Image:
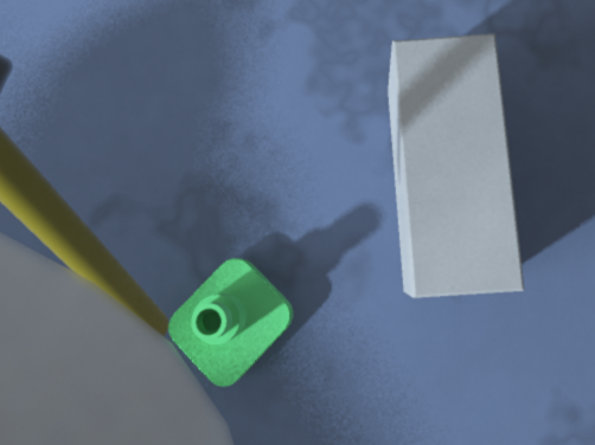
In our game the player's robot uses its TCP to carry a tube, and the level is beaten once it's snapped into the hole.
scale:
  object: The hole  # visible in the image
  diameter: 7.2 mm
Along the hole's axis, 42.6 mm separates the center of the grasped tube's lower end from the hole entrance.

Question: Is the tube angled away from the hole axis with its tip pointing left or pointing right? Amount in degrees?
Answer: right, 2°
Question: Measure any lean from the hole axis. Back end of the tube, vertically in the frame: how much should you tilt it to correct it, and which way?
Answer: 18°, down
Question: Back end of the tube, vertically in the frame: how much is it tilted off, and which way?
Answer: 18°, up
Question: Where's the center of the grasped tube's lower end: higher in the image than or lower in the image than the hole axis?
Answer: higher
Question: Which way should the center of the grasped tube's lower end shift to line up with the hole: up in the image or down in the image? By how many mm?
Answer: down, 1.4 mm
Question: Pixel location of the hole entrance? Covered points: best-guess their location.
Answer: [208, 321]
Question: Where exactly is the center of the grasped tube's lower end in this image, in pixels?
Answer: [154, 326]
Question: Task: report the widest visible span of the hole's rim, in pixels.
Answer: 27 px
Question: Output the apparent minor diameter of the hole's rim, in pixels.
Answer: 26 px
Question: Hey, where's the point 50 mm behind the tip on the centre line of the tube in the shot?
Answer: [85, 254]
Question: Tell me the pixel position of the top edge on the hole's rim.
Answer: [209, 308]
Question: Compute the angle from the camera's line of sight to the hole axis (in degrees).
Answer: 11°
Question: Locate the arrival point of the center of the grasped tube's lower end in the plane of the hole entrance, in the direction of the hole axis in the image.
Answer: [191, 316]
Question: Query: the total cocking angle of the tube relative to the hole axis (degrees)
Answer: 18°
